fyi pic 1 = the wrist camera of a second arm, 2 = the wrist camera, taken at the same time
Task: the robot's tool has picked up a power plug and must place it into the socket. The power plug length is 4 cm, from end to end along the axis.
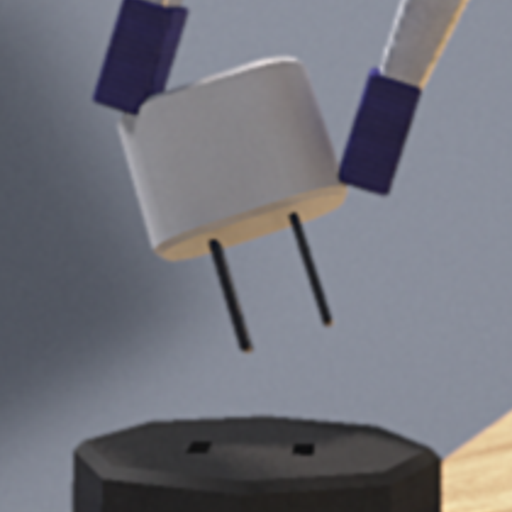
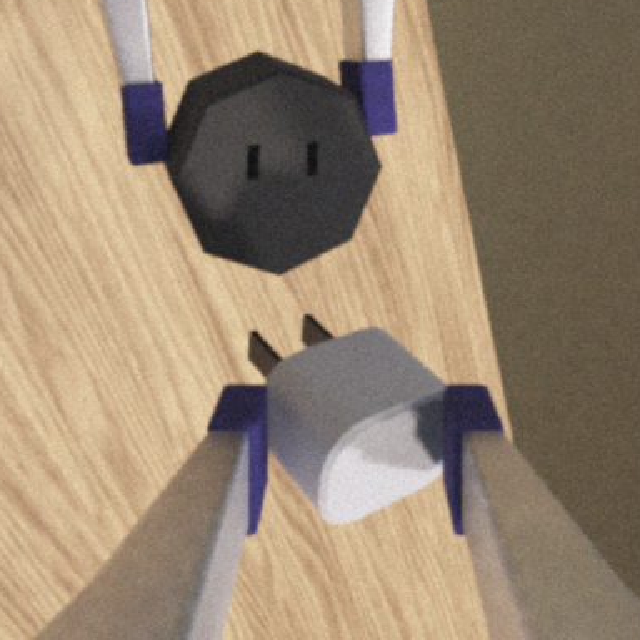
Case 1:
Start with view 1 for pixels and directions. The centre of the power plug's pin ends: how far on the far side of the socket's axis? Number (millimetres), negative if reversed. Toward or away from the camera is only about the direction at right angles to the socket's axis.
+33.6
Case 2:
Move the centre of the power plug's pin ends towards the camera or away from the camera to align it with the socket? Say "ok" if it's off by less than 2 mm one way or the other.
towards
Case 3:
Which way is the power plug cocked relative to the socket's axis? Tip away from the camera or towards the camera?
towards
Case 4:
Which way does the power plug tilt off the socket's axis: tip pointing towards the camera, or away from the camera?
towards
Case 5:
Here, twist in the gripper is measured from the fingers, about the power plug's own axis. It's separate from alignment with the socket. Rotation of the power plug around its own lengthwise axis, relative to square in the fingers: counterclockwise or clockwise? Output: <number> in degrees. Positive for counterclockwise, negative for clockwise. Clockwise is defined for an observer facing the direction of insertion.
-6.9
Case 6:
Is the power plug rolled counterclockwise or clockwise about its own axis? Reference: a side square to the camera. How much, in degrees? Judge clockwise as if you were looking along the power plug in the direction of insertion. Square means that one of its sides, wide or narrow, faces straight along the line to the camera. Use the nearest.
clockwise, 2.6 deg
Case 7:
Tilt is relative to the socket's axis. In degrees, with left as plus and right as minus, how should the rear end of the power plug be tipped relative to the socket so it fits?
-17.9°
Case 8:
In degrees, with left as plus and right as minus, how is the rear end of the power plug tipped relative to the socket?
+17.9°
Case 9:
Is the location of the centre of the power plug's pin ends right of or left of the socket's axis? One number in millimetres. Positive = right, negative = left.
+4.9
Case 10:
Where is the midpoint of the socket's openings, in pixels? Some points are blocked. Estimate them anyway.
[251, 448]
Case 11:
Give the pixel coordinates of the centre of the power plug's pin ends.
[288, 338]
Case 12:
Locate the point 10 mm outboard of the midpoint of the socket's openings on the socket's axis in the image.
[252, 364]
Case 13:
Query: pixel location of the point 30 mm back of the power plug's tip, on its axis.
[229, 150]
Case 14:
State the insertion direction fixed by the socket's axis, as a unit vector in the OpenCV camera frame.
[-0.01, 0.99, -0.12]
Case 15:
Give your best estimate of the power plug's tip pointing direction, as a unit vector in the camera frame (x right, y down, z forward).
[0.30, 0.91, -0.30]
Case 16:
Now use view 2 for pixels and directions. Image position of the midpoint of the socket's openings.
[283, 160]
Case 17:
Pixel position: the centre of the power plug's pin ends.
[277, 334]
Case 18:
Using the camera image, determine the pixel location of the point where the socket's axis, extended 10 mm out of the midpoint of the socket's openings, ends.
[294, 173]
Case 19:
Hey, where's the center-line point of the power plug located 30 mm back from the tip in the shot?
[364, 424]
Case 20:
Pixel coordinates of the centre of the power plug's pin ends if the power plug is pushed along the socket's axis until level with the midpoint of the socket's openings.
[267, 314]
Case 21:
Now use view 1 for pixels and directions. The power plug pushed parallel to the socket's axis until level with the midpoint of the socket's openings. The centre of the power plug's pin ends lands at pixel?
[288, 405]
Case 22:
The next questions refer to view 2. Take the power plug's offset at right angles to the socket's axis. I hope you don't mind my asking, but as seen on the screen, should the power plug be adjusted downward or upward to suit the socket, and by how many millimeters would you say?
Upward, 33.7 mm
